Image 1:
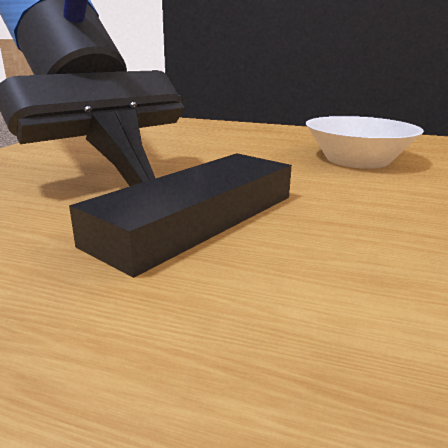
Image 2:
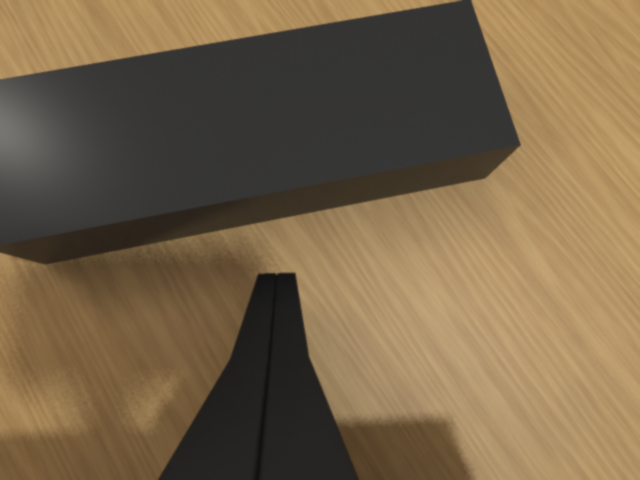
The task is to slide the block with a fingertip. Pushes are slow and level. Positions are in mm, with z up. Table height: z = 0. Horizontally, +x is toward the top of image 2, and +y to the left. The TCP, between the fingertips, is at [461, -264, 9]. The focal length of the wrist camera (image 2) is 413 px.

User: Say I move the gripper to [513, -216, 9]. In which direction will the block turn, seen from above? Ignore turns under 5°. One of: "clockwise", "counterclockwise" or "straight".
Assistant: clockwise

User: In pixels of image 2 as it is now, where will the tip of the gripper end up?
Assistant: [125, 123]

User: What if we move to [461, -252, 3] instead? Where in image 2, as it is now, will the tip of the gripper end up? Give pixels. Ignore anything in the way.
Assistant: [240, 295]

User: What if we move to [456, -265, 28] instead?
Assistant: [278, 306]
